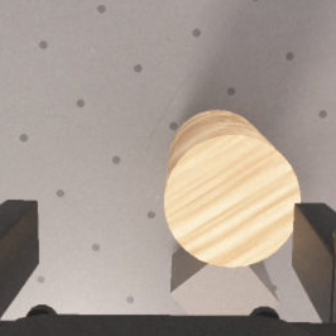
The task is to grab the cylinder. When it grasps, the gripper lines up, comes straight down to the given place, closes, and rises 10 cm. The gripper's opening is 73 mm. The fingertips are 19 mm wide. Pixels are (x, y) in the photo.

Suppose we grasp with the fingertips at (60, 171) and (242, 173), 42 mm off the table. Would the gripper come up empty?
Yes.
